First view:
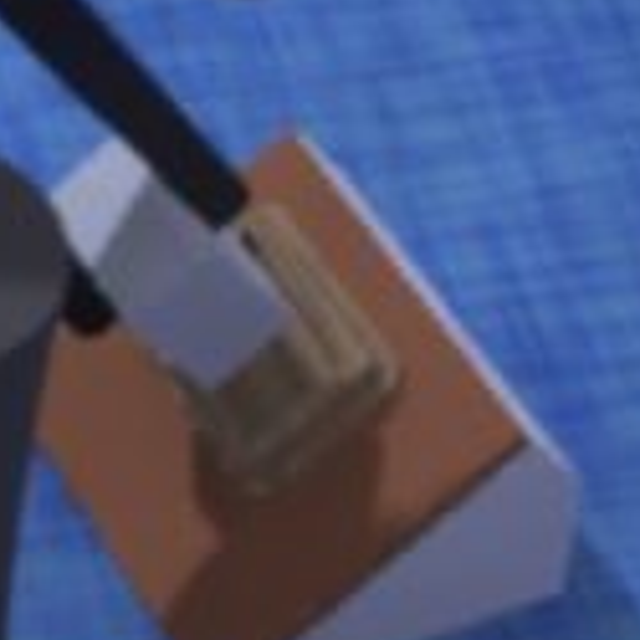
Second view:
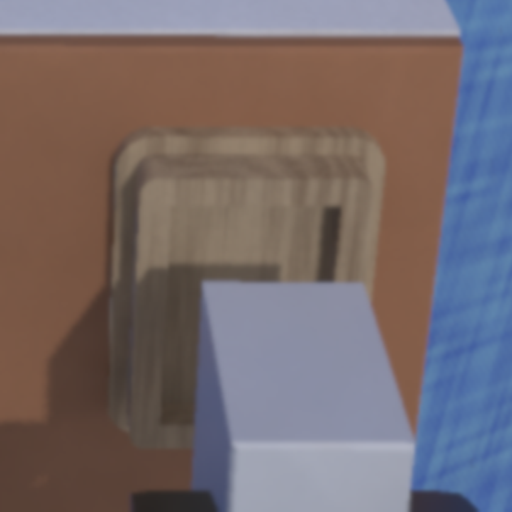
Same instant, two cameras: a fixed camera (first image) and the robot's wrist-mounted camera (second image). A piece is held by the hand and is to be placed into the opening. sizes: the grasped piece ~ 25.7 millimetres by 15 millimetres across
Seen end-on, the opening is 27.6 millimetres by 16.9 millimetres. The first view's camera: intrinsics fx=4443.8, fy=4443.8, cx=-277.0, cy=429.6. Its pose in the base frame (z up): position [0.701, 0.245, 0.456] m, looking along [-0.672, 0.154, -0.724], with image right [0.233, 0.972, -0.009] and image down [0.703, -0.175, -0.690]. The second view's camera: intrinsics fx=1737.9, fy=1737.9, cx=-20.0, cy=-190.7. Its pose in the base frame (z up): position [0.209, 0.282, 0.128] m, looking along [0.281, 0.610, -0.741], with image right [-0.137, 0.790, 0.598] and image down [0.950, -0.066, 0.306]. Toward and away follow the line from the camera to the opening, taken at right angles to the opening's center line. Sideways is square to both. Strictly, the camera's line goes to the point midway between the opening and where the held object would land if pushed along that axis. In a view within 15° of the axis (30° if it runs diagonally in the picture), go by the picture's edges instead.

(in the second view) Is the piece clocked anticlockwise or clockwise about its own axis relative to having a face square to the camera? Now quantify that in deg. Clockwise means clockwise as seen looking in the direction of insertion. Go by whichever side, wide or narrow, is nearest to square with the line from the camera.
clockwise, 14°
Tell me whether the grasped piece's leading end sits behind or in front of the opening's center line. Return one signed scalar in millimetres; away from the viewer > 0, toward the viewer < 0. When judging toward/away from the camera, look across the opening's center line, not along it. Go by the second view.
-0.3
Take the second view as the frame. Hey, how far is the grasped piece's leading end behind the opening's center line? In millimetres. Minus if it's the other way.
-0.3
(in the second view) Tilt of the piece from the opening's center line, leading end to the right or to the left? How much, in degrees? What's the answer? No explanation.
0°
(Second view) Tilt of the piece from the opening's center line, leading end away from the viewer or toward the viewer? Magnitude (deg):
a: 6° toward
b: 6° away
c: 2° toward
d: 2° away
d
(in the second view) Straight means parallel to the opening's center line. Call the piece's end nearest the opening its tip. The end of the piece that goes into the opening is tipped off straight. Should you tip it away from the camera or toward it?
toward
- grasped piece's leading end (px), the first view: [209, 294]
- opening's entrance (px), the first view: [247, 335]
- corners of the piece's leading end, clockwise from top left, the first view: [125, 271], [208, 198], [296, 319], [210, 393]
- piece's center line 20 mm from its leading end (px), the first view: [133, 231]
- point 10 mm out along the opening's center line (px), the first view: [212, 306]
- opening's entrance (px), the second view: [248, 319]
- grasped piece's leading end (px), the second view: [274, 392]
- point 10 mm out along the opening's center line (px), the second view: [262, 386]
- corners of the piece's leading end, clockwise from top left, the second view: [202, 279], [362, 280], [342, 499], [190, 498]
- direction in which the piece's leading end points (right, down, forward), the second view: [0.01, -0.35, 0.94]
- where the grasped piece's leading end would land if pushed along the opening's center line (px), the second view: [256, 314]
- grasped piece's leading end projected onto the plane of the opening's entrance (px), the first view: [250, 328]
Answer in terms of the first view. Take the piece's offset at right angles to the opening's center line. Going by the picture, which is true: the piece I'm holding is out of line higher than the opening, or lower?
higher
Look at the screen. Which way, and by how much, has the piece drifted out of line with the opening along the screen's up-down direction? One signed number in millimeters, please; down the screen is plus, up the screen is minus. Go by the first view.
-1.0 mm
